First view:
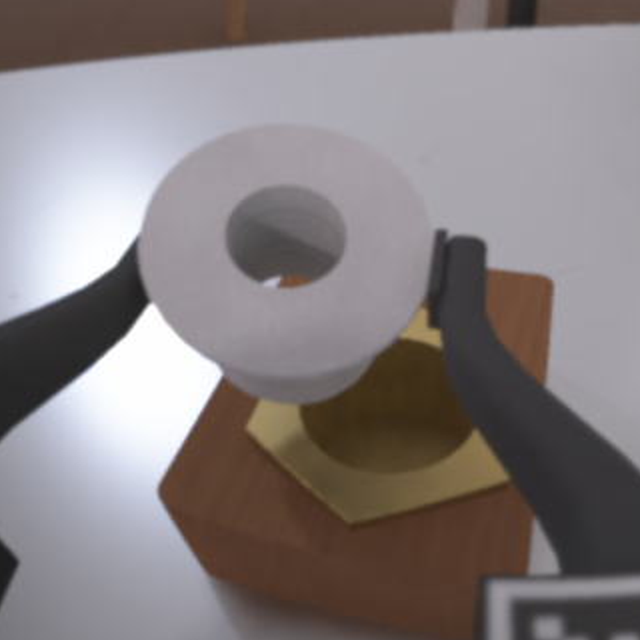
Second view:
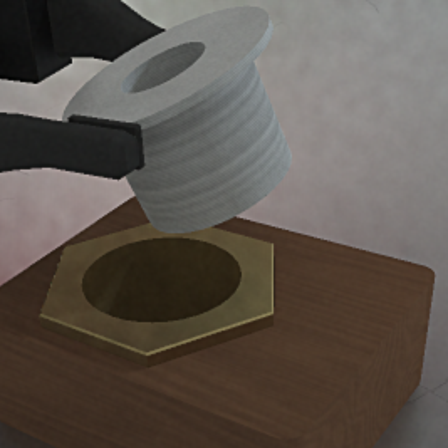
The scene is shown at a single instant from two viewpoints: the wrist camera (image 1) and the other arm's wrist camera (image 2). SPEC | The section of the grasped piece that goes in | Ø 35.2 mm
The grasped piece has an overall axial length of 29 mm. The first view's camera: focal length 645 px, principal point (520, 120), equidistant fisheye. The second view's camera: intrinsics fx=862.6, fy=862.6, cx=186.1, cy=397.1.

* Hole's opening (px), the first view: (389, 399)
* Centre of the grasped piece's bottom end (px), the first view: (291, 318)
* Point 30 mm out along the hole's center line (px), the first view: (380, 284)
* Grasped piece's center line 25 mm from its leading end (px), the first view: (286, 248)
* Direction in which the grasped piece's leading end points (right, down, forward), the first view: [-0.25, 0.70, 0.67]
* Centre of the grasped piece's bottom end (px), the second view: (218, 185)
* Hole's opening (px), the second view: (161, 276)
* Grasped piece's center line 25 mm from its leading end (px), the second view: (170, 85)
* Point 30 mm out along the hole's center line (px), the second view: (149, 149)
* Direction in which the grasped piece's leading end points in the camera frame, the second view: [0.42, 0.70, 0.58]
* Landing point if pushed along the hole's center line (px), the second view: (220, 241)
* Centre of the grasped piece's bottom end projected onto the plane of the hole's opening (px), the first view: (301, 369)

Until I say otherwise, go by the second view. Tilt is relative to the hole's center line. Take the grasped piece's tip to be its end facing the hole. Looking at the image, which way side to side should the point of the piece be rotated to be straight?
Left

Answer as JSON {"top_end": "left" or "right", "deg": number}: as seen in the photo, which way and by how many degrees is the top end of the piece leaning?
{"top_end": "left", "deg": 21}

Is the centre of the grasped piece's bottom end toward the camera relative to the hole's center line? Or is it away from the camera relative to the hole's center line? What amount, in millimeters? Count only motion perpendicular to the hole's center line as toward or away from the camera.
Away, 14 mm

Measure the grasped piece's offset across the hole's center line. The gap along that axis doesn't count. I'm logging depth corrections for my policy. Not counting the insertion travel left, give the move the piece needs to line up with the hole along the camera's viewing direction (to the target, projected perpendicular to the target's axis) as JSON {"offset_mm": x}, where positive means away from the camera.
{"offset_mm": -14}

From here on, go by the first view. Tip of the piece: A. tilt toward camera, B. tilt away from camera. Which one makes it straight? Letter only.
A
